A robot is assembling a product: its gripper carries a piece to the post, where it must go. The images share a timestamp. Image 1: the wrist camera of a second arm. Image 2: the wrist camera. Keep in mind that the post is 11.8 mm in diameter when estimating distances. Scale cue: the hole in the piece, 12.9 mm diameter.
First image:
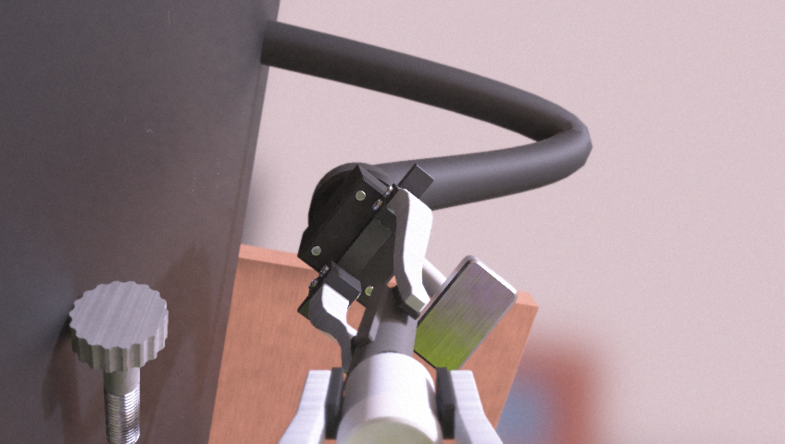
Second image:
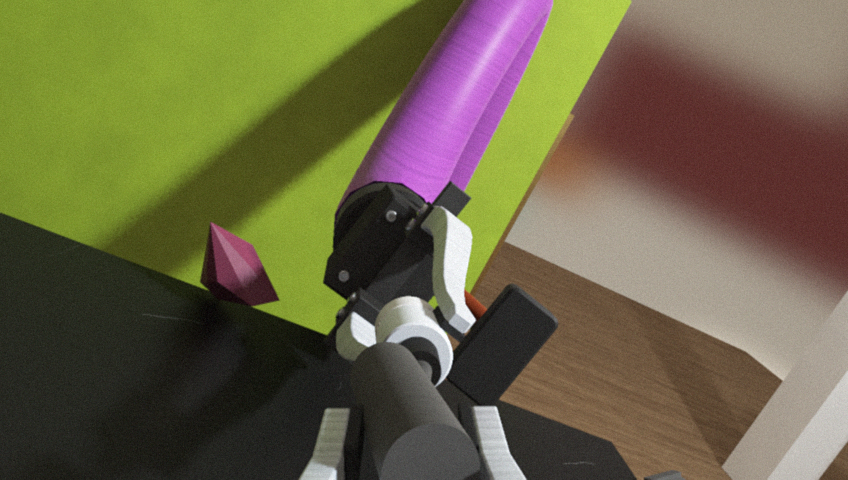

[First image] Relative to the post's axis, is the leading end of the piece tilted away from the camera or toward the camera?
Away

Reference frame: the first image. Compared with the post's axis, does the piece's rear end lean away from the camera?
No

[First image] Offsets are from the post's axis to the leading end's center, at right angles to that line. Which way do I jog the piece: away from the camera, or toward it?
toward
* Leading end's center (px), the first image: [375, 389]
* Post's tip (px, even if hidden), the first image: [389, 359]
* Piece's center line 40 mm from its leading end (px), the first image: [391, 321]
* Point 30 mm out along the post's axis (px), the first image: [389, 313]
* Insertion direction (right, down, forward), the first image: [0.00, 0.22, -0.98]
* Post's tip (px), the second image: [422, 382]
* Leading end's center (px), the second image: [384, 375]
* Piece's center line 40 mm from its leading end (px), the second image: [419, 447]
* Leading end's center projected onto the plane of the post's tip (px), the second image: [384, 373]
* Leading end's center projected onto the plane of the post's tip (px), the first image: [374, 391]

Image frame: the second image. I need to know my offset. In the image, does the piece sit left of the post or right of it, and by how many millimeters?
Left of it, 8.2 mm

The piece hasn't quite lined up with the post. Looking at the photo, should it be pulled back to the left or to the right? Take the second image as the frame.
It should be pulled back to the right.

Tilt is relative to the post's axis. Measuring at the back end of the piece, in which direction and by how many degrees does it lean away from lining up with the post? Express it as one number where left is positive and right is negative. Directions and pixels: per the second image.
-6.2°
